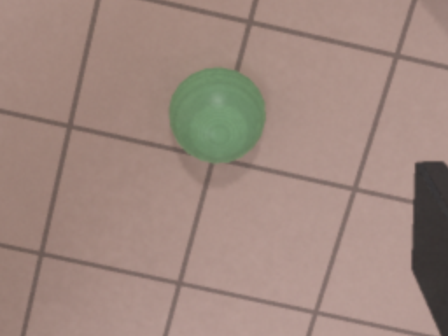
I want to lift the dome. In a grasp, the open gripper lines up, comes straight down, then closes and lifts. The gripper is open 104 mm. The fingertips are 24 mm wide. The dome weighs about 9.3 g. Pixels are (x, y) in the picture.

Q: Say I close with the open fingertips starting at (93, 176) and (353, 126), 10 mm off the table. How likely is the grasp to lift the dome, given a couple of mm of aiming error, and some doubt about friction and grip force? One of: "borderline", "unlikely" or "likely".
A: borderline
